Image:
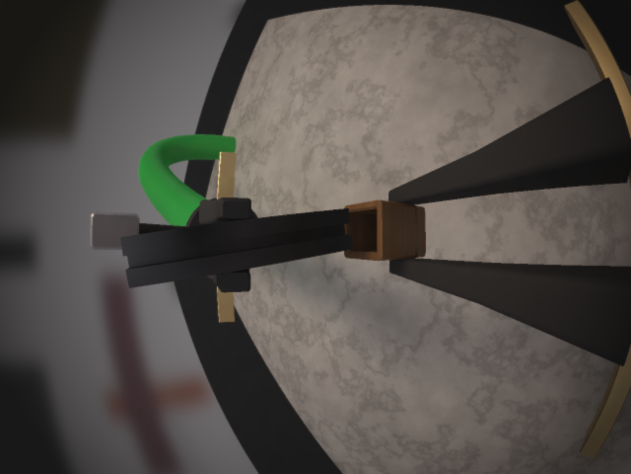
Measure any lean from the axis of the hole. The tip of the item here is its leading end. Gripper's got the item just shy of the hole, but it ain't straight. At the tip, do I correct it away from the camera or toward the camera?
Away

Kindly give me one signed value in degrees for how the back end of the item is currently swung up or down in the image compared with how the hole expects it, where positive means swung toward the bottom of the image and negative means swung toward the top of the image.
+8°

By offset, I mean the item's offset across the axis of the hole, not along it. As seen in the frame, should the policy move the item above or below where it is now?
Below

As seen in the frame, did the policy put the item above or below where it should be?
Above

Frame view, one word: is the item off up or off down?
up

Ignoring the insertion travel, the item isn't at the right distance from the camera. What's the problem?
It's too far from the camera.

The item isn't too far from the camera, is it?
Yes, it is.
